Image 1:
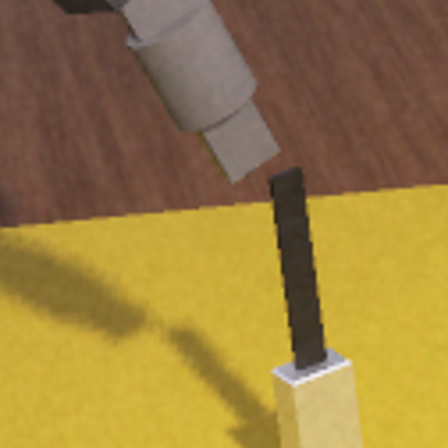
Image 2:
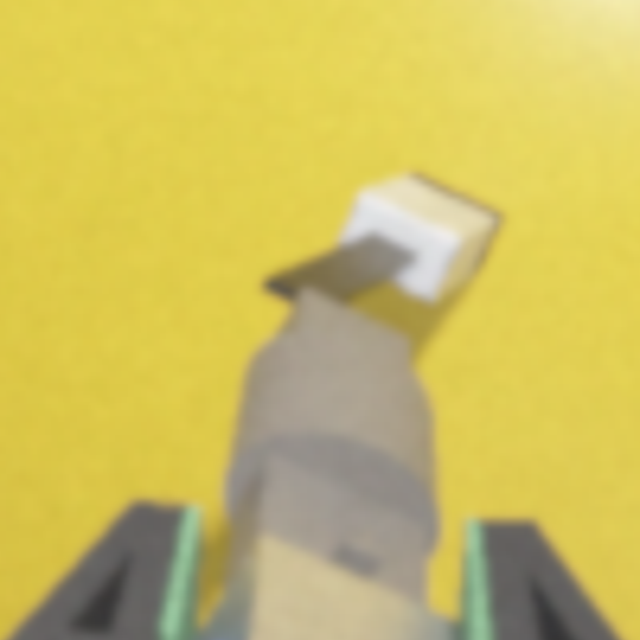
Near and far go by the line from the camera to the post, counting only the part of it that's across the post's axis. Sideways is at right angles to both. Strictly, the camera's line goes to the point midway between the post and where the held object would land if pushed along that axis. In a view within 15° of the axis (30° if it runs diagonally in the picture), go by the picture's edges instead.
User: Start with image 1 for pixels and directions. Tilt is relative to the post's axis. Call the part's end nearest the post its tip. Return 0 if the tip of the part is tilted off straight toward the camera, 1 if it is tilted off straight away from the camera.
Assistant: 1

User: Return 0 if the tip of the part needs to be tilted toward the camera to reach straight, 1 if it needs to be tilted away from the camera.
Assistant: 0

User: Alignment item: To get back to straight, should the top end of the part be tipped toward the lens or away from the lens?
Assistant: The top end should be tipped 2° away from the lens.

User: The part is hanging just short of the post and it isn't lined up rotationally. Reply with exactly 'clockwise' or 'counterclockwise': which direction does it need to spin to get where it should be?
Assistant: counterclockwise

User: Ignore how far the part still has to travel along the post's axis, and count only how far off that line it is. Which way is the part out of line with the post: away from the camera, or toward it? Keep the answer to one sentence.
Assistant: It is out of line toward the camera.

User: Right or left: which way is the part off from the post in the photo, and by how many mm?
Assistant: Left, 7 mm

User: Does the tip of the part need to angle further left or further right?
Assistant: Further left

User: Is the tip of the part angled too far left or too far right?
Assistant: Too far right
